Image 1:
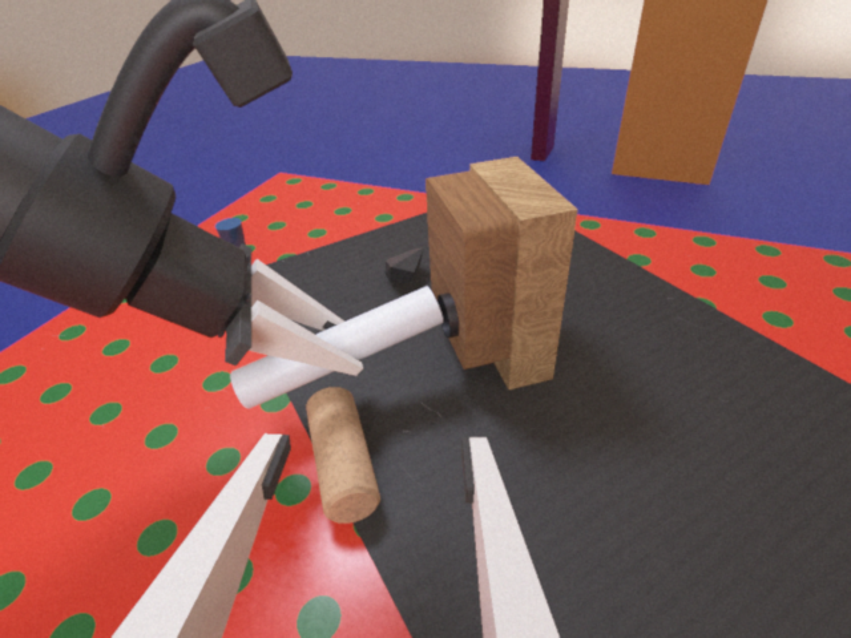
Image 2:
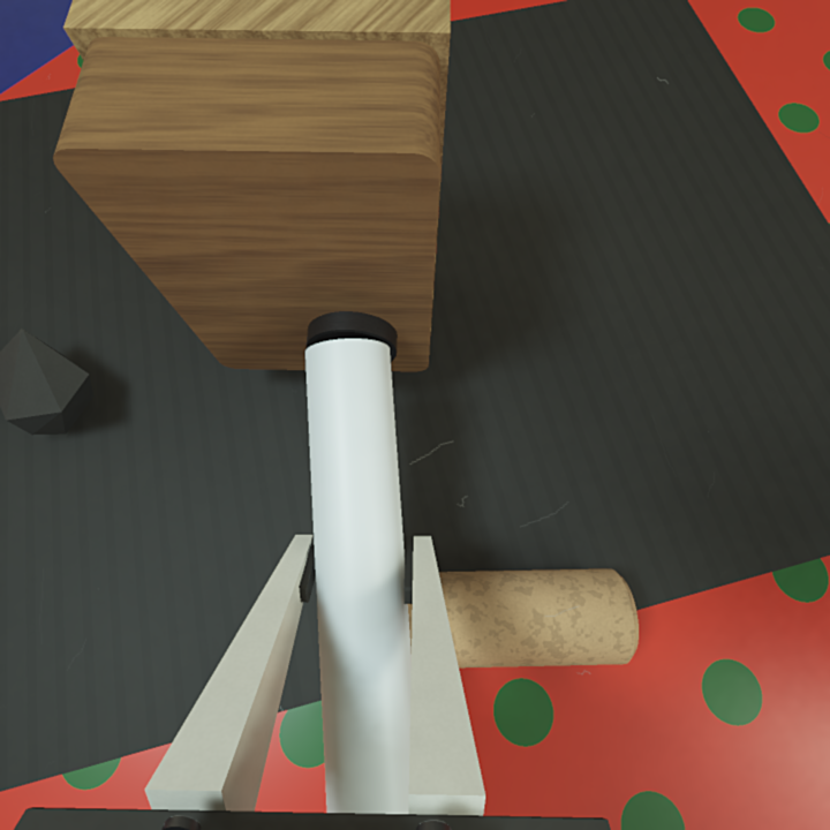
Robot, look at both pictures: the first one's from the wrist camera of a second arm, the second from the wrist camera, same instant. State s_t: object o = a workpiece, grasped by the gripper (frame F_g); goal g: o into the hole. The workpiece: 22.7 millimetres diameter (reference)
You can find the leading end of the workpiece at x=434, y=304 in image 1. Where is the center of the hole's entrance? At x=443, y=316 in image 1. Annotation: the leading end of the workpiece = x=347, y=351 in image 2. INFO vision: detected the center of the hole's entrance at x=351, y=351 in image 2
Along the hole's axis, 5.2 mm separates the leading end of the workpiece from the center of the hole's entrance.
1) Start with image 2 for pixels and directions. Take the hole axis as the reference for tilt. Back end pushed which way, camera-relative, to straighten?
Toward the camera.
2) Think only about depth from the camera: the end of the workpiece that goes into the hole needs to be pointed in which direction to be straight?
Away from the camera
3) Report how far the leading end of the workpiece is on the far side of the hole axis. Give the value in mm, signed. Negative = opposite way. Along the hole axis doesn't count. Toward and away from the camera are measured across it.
-10.3
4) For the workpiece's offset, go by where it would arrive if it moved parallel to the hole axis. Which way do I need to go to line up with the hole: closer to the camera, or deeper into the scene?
Deeper into the scene.
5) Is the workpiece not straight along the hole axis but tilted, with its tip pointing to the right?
no
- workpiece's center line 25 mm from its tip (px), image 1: x=394, y=322
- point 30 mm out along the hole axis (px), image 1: x=394, y=327
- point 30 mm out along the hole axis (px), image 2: x=345, y=449
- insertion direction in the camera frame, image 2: [0.02, -0.94, 0.33]
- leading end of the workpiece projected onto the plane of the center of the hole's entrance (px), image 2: x=349, y=334
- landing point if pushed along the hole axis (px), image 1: x=443, y=302
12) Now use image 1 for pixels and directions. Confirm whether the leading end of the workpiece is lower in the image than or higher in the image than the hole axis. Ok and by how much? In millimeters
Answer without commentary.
7.8 mm higher
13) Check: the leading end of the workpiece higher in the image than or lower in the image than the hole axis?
higher
